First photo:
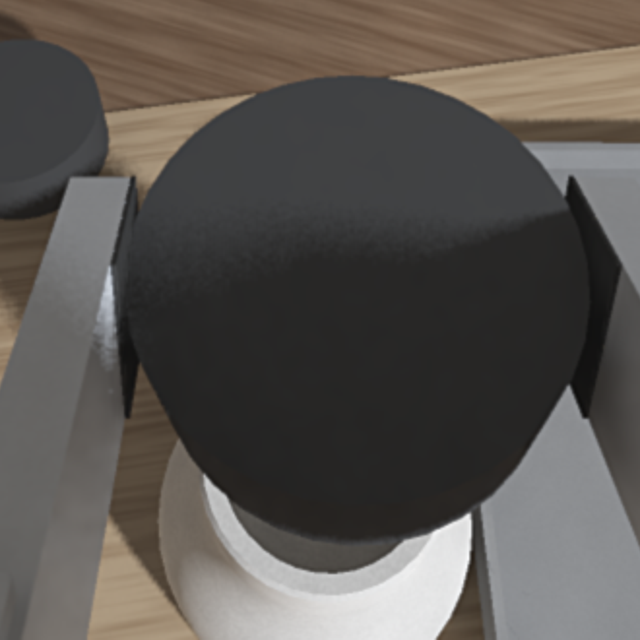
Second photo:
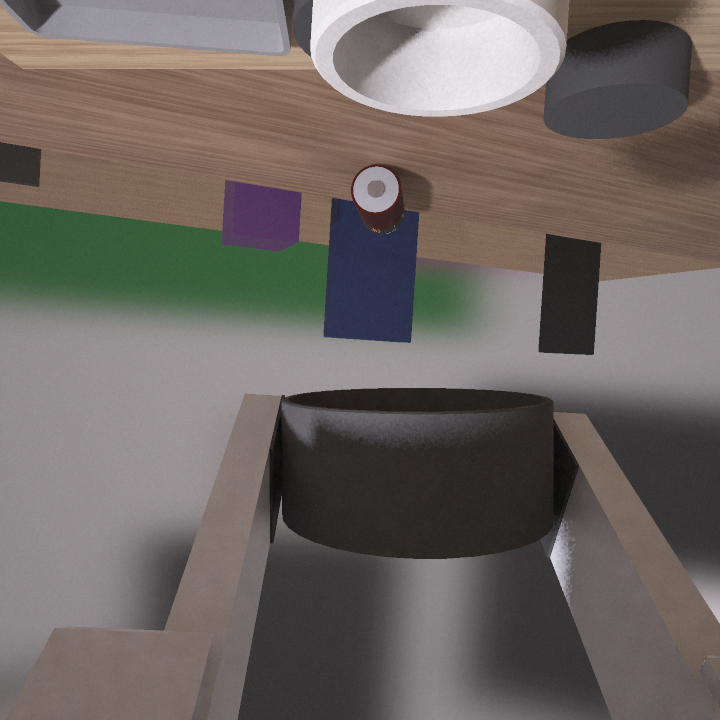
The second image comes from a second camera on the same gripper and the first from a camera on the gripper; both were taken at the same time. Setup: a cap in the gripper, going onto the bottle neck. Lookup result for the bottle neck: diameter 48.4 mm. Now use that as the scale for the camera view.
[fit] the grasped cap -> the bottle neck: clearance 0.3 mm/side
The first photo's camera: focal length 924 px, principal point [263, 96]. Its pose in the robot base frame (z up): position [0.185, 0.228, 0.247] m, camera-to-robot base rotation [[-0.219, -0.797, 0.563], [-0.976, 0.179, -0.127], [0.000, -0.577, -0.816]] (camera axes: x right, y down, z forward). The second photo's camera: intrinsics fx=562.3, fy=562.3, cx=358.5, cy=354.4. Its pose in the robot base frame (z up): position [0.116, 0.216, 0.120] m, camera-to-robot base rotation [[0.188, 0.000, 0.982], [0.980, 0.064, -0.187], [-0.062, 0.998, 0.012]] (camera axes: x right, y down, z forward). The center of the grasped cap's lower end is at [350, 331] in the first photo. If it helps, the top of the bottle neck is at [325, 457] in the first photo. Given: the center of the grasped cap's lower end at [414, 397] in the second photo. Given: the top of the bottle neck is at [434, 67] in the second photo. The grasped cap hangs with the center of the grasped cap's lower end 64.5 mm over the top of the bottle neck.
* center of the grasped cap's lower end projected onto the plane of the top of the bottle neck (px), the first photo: [324, 457]
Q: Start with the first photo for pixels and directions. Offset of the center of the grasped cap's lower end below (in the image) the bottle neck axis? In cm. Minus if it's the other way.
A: 0.01
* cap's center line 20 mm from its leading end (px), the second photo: [414, 498]
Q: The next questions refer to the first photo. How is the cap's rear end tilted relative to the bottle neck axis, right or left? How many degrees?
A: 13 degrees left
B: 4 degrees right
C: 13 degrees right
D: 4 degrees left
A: D
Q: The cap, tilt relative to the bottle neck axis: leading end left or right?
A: right
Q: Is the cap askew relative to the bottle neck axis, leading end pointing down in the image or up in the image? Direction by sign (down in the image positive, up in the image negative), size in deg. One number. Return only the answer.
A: 0
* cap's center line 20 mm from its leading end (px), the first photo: [351, 267]
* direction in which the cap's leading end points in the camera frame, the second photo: [-0.01, -1.00, -0.01]
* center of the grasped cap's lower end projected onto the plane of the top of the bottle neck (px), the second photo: [435, 66]
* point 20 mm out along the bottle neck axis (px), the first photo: [331, 427]
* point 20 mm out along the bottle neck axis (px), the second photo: [427, 169]
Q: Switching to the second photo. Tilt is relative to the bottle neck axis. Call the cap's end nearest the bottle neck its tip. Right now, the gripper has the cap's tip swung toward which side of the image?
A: Left
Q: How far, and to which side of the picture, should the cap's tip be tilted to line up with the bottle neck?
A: 4° to the right
